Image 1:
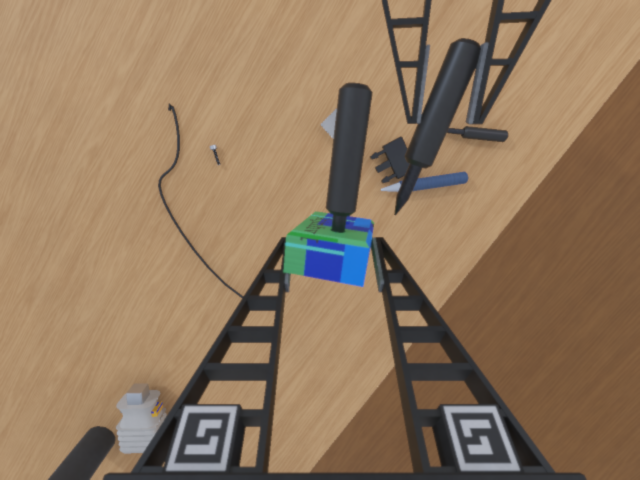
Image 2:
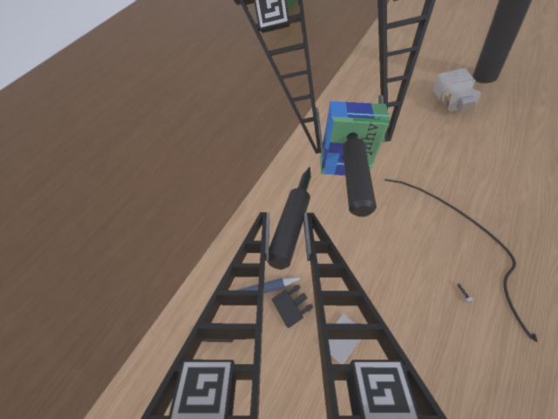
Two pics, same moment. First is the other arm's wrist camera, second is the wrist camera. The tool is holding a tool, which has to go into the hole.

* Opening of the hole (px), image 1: (343, 222)
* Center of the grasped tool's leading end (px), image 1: (395, 215)
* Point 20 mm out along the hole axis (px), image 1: (348, 180)
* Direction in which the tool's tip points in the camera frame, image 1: [-0.31, 0.89, 0.34]
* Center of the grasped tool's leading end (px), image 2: (309, 167)
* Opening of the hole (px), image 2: (346, 157)
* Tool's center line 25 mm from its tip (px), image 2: (300, 194)
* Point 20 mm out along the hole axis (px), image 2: (349, 179)
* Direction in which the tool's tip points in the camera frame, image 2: [0.29, -0.74, 0.60]
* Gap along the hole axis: 6.2 mm
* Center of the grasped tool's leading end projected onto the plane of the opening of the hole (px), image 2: (309, 160)
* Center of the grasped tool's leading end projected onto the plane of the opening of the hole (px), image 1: (392, 227)
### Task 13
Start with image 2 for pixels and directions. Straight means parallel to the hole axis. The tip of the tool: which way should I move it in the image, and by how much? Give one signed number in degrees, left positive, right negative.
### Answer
12°
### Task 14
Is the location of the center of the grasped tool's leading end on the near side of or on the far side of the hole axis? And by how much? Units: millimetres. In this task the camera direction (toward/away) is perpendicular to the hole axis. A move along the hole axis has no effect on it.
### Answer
0.3 mm to the far side
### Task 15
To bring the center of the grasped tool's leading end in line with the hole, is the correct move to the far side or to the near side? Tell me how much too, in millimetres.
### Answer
0.3 mm to the near side
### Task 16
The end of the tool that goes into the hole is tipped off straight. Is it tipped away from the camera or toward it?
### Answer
away
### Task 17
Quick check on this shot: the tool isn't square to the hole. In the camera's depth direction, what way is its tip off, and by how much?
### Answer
Away from the camera, 4°
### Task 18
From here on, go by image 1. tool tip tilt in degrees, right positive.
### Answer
-12
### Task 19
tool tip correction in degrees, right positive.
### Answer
12
